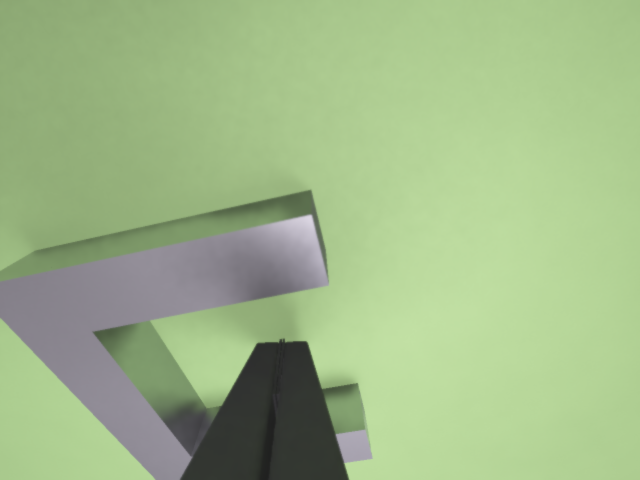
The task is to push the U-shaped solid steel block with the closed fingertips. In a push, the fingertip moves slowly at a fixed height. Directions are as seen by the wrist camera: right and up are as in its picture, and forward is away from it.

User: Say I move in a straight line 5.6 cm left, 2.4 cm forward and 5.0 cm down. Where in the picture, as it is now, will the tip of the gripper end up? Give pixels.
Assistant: (141, 464)

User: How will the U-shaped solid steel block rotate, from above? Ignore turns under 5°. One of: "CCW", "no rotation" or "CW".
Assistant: CW
